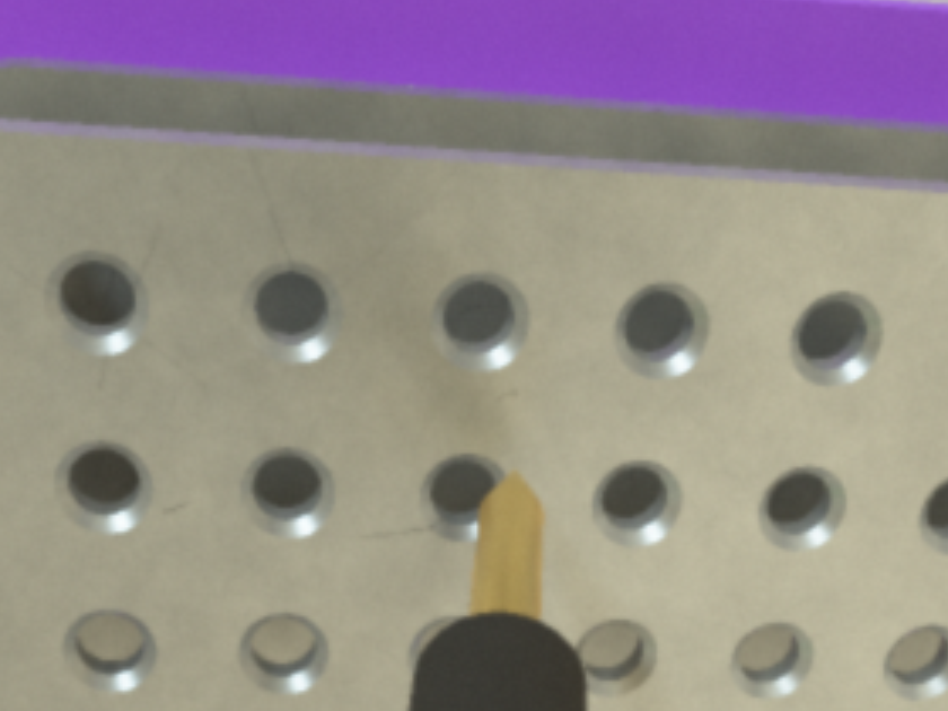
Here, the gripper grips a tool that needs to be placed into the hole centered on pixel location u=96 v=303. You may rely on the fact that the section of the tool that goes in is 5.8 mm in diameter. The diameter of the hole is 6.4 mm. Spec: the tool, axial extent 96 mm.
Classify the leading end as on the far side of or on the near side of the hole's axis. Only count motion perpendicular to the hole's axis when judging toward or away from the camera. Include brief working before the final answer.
Leading end at (514, 473), hole at (96, 303)
Gap along the axis ≈ 2.3 mm
Pushed straight in, it lands at (510, 463)
Its miss has a component of 221.2 px to the far side
Scale that way ≈ 11.1 px/mm
Offset = 221.2 / 11.1 = 19.9 mm
So: Far side
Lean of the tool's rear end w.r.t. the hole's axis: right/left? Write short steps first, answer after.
Leading end at (514, 473)
30 mm back along its center line: (503, 637)
If it were straight, that would be at (573, 623)
The difference has a component of 70.4 px left
At about 12.76 px/mm, that's 70.4 / 12.76 = 5.5 mm
Its rear end leans asin(5.5 / 30) = 11° that way, so its leading end points right
So: Left
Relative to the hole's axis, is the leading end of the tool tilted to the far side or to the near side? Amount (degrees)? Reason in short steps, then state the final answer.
If it were straight, the tool would be seen about 24° from end-on
It's seen about 25° from end-on
Its rear end leans 25 - 24 = 1° to the far side, so its leading end points to the near side
So: Near side, 1°
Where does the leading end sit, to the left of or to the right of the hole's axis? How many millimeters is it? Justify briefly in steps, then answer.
Leading end at (514, 473), hole at (96, 303)
Gap along the axis ≈ 2.3 mm
Pushed straight in, it lands at (510, 463)
Its miss has a component of 379.9 px right
Scale that way ≈ 11.33 px/mm
Offset = 379.9 / 11.33 = 33.5 mm
So: Right, 33.5 mm
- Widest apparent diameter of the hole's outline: 80 px
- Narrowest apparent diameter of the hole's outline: 73 px
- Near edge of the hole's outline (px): (87, 265)
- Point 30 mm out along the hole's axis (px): (81, 435)
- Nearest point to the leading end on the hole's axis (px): (95, 312)
